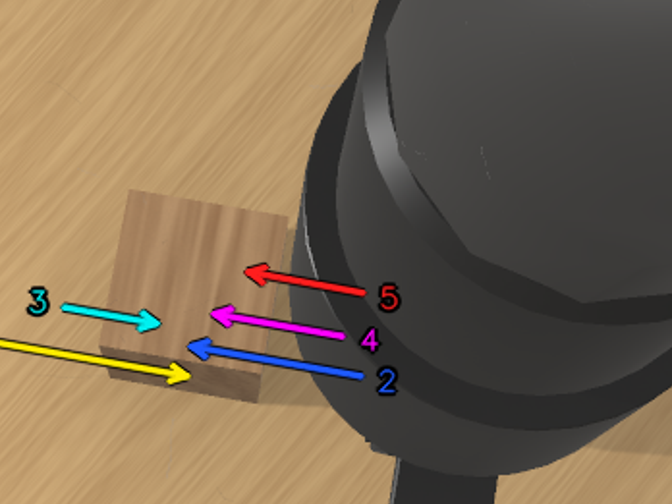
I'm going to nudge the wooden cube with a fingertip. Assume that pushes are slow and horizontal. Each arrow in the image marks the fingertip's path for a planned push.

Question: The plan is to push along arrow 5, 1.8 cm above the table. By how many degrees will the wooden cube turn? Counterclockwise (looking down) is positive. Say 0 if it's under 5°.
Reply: 8

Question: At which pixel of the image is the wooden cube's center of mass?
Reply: (195, 300)

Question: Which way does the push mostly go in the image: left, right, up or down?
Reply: left

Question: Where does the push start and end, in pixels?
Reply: From (362, 292) to (248, 272)
